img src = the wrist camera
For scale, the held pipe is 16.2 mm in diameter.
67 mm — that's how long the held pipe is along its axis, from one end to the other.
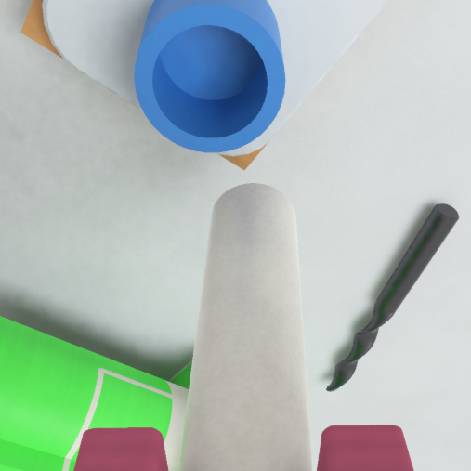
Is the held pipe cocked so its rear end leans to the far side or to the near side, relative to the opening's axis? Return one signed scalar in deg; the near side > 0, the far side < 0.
+5
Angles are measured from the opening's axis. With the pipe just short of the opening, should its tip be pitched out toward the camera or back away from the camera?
Out toward the camera
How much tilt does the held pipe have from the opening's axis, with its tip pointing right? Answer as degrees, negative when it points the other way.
+3
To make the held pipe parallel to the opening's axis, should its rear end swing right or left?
Right
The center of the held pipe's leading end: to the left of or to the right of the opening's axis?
Right
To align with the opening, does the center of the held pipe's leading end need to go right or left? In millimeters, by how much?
7.2 mm left
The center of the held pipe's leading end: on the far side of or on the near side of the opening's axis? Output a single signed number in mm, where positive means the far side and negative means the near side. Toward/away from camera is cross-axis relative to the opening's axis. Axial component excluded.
+25.8
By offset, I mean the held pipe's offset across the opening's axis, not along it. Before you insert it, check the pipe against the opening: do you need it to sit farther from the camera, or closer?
Closer
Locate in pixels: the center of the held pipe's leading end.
(253, 220)
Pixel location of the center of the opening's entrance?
(210, 86)
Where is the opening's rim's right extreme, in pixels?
(267, 85)
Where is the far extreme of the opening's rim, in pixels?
(212, 138)
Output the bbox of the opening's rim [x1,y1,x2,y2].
[152, 25, 267, 138]
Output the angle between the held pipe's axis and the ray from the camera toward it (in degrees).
34
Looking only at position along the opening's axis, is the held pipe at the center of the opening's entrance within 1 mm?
Yes
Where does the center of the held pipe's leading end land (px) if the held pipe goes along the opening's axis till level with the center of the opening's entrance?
(253, 217)
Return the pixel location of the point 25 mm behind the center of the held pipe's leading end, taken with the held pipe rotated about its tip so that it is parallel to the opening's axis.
(257, 320)
